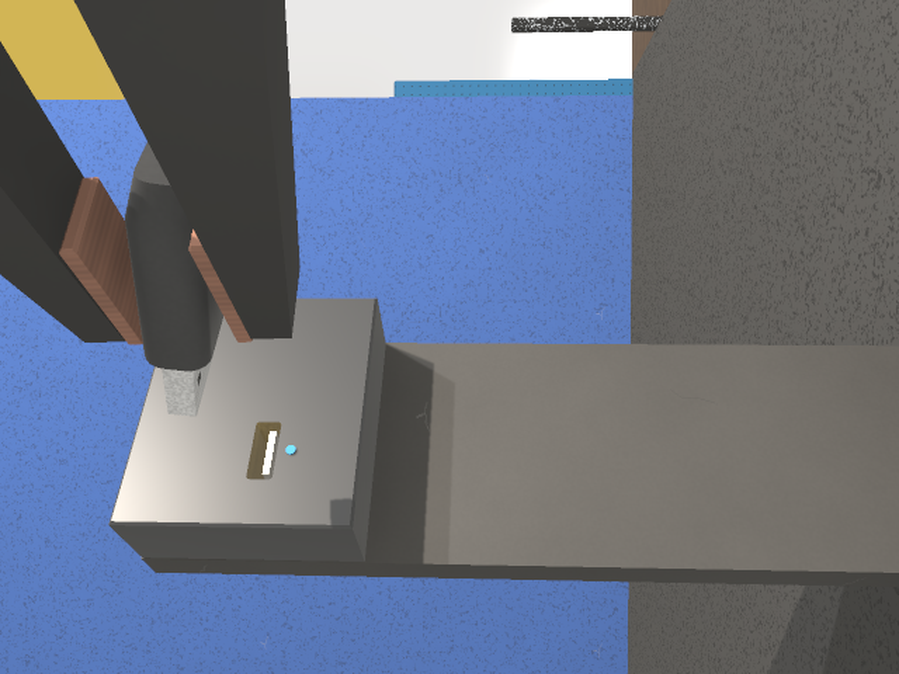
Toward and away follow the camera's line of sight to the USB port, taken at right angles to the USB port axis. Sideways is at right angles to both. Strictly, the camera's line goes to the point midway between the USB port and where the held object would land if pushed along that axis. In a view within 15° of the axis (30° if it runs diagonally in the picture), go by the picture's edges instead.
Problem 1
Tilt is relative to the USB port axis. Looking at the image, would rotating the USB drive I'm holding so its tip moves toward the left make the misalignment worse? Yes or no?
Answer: Yes
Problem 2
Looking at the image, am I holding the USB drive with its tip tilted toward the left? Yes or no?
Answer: Yes
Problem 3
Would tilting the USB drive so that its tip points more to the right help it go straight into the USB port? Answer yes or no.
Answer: yes
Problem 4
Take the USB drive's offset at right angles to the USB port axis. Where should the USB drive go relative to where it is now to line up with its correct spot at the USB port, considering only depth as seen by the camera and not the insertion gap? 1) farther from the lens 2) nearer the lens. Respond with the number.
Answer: 1
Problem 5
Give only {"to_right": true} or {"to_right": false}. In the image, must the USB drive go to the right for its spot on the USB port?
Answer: {"to_right": true}
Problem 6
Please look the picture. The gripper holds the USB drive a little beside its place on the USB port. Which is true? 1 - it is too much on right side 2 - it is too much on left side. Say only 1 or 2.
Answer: 2
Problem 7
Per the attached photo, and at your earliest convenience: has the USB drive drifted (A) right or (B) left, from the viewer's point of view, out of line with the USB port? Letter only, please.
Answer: B
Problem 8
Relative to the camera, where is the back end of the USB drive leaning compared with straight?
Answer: Away from the camera
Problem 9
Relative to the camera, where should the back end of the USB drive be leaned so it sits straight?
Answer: Toward the camera
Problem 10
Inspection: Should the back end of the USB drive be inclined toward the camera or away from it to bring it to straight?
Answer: The back end should be inclined 2° toward the camera.
